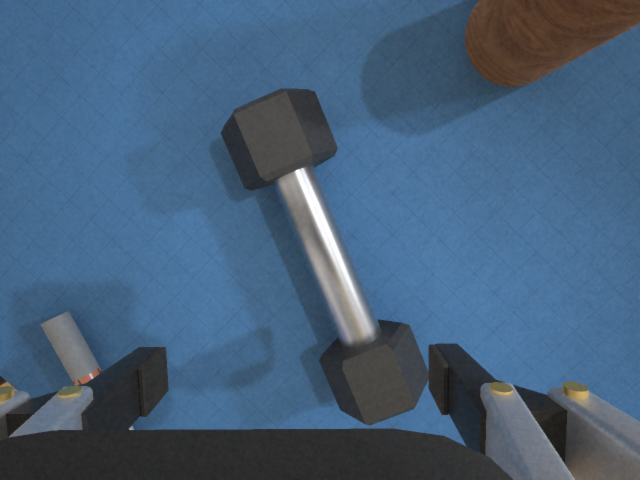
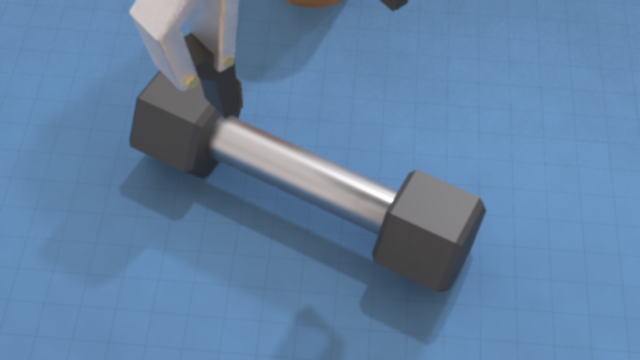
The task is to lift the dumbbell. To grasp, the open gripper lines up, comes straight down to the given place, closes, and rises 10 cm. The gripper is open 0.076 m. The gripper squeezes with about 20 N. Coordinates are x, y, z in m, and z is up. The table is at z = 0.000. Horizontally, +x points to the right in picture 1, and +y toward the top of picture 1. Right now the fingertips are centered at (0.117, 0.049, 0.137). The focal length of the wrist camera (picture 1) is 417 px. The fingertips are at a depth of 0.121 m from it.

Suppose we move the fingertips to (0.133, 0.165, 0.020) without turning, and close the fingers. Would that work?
No.
